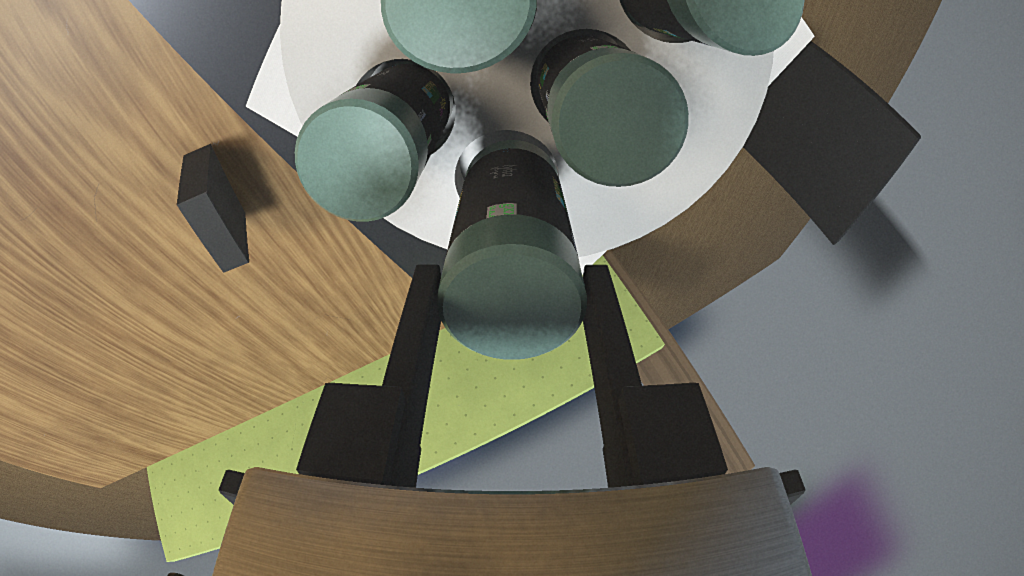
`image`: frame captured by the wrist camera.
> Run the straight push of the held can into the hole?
Yes. It's lined up and straight, so push it straight in.
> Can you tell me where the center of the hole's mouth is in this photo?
(506, 179)
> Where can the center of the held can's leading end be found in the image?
(512, 182)
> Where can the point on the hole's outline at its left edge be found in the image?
(454, 179)
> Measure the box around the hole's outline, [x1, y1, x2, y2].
[454, 130, 558, 225]
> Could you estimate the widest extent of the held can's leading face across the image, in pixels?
85 px
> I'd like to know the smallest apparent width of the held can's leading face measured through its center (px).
76 px
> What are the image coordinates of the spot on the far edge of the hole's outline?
(506, 225)
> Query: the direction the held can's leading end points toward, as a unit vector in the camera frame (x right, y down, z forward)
[0.00, -0.61, 0.79]
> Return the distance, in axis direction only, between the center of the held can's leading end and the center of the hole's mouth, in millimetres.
8.9 mm
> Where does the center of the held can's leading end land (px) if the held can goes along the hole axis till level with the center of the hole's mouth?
(512, 175)
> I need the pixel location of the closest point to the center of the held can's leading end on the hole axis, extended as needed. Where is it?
(506, 187)
